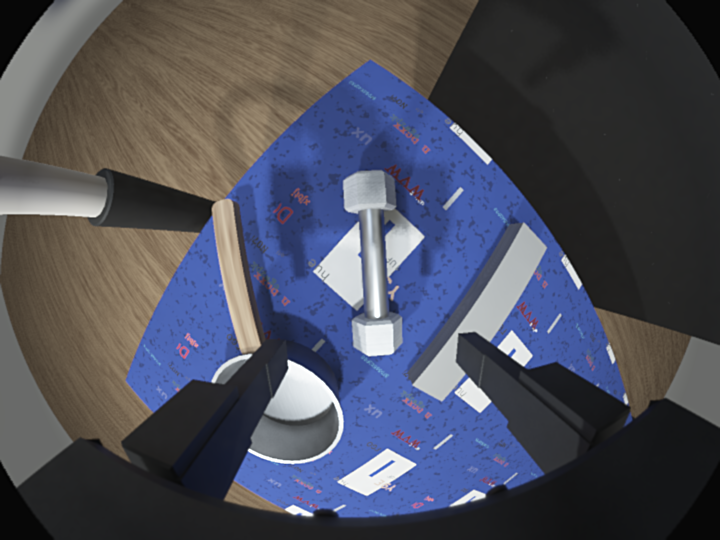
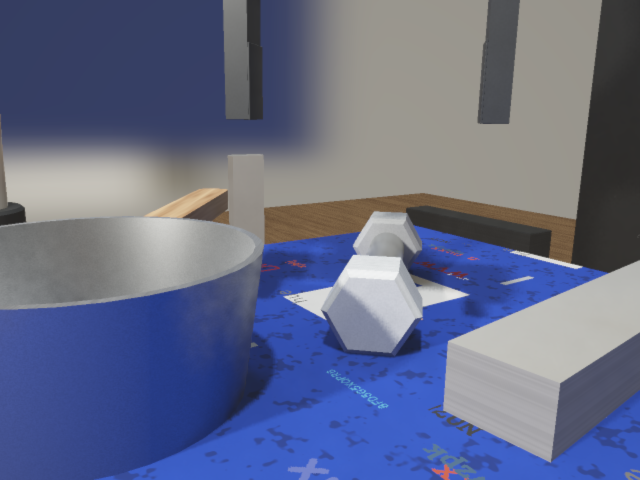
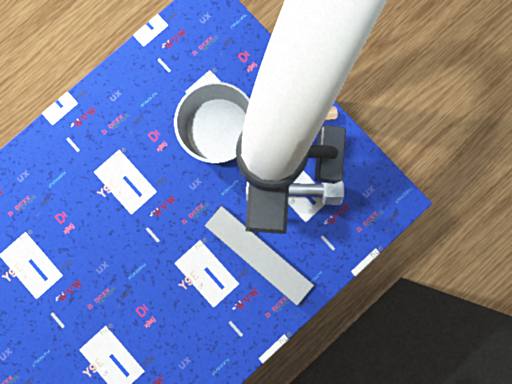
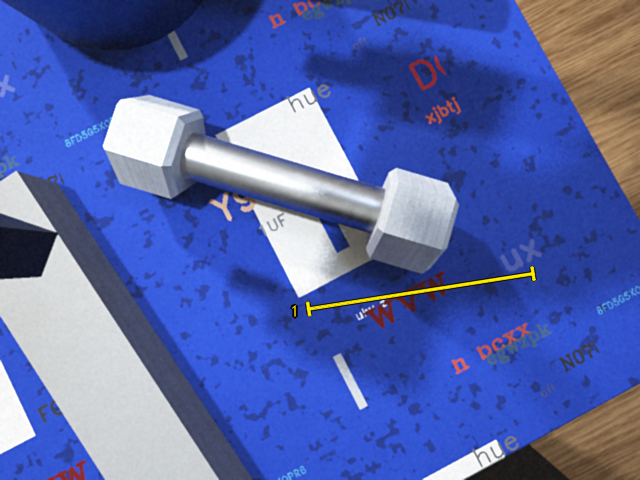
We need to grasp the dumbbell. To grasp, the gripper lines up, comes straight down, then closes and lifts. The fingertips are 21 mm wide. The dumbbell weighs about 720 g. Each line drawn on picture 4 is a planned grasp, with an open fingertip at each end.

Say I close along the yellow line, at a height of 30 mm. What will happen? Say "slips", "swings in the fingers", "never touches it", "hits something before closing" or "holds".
never touches it
